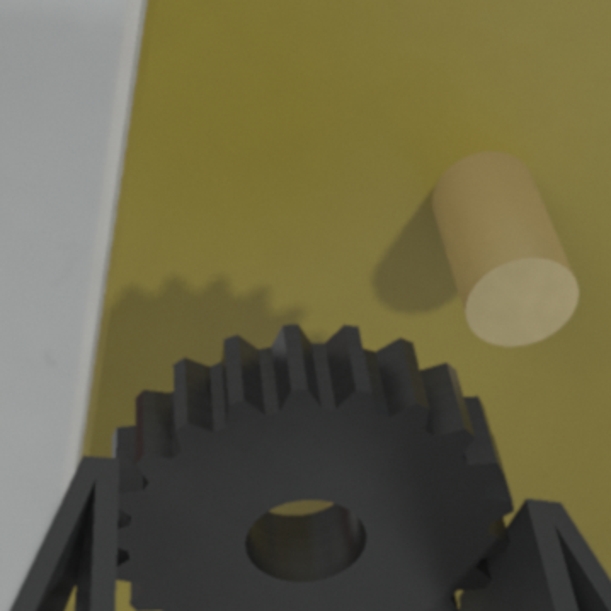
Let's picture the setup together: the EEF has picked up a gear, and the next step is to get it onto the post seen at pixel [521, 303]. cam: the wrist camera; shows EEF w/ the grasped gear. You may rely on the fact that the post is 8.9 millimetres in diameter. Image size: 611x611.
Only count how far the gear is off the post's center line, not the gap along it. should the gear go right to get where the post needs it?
yes
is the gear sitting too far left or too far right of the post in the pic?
too far left
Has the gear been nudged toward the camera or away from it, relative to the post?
Away from it
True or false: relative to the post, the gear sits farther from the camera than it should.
True
